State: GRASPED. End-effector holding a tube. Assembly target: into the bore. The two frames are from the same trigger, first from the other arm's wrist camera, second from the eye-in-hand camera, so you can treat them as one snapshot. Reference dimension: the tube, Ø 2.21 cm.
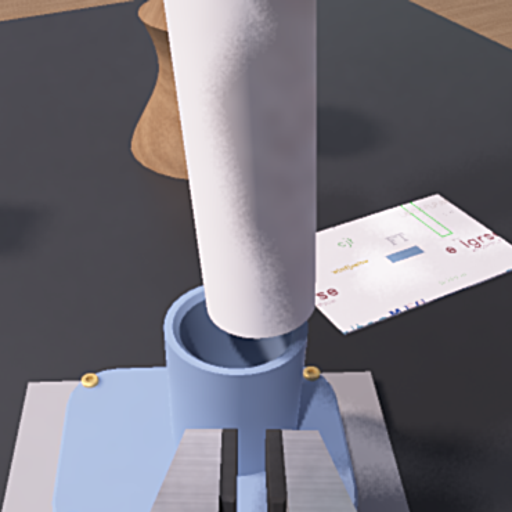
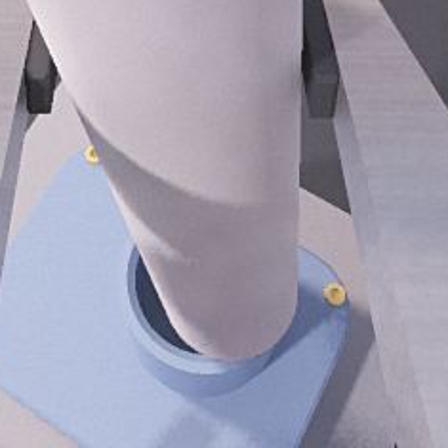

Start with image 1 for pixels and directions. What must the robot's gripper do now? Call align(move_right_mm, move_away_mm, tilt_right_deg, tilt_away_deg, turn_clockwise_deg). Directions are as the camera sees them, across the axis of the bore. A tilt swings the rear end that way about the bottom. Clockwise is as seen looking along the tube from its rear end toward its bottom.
align(-5.0, 0.1, 5, 1, 0)
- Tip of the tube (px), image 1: (261, 301)
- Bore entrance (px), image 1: (236, 324)
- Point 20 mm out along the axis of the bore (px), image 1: (237, 244)
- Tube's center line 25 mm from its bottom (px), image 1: (253, 192)
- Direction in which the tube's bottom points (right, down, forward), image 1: [0.09, 0.70, 0.71]
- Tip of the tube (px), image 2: (229, 288)
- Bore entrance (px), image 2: (204, 277)
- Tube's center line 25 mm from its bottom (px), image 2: (220, 243)
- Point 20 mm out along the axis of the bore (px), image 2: (206, 248)
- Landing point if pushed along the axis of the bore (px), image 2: (228, 296)
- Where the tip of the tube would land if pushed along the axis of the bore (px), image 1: (259, 325)

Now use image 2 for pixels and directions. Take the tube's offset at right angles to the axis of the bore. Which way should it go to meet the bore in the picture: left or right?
Left
